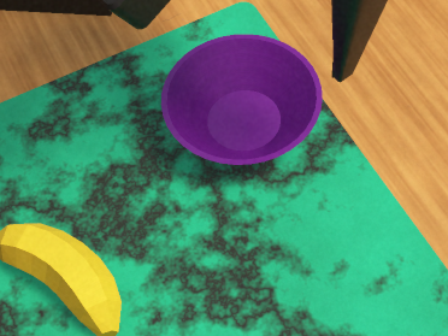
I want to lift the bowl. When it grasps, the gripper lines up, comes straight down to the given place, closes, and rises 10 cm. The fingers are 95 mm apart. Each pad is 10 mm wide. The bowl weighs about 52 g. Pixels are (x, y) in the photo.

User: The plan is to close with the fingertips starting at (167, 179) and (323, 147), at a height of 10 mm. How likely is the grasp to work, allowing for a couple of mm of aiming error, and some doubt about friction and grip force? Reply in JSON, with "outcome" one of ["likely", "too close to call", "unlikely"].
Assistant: {"outcome": "too close to call"}
